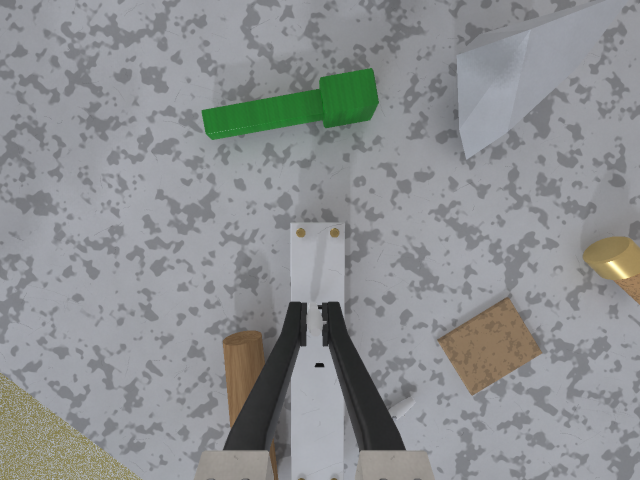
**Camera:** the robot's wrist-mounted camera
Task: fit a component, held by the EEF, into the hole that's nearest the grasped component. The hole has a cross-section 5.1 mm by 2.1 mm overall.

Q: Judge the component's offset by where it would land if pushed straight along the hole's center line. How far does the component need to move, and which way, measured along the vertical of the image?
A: 2.4 mm toward the bottom
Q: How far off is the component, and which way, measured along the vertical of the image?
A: 2.4 mm toward the top
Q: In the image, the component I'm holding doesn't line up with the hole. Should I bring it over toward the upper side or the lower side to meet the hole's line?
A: lower
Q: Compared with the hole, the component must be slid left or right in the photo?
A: Right
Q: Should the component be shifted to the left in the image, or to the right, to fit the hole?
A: It should be shifted to the right.
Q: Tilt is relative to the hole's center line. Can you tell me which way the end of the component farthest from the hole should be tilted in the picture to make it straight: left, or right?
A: Left
